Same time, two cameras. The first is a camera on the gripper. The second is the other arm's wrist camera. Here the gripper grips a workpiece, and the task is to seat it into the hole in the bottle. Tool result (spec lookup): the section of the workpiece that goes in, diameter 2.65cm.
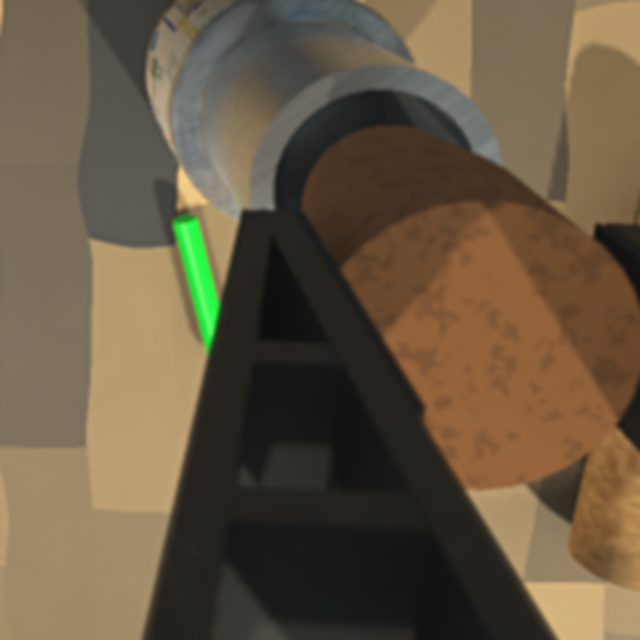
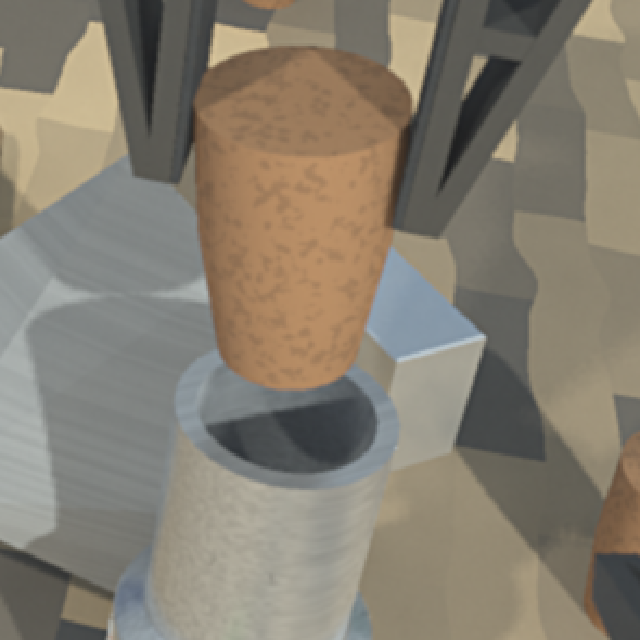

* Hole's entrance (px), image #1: (375, 188)
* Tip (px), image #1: (387, 204)
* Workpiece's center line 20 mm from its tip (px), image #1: (423, 265)
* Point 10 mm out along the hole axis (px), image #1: (399, 210)
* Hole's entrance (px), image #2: (287, 410)
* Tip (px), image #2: (287, 344)
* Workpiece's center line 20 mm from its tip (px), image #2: (294, 229)
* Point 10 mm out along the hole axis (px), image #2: (298, 358)
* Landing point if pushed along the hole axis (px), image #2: (275, 403)
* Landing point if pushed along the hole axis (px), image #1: (360, 179)

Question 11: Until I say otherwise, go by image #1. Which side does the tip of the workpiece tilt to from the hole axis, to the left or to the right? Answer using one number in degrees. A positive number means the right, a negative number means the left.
6

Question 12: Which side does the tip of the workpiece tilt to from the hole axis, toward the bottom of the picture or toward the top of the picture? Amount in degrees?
Up, 2°

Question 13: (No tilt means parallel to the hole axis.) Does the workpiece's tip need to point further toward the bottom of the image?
Yes

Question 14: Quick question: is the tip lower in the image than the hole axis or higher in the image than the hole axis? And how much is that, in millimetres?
Higher, 1.2 mm

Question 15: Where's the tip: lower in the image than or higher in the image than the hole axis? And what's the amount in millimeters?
Higher, 1.2 mm

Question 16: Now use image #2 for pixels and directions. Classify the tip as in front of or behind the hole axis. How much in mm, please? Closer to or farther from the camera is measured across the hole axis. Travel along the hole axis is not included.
Behind, 1.2 mm

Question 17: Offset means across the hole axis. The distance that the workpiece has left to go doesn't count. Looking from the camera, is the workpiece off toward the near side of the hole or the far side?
Far side

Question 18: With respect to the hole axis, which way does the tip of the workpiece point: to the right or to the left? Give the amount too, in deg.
Right, 6°

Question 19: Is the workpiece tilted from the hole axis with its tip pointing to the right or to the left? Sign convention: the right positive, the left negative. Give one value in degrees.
6
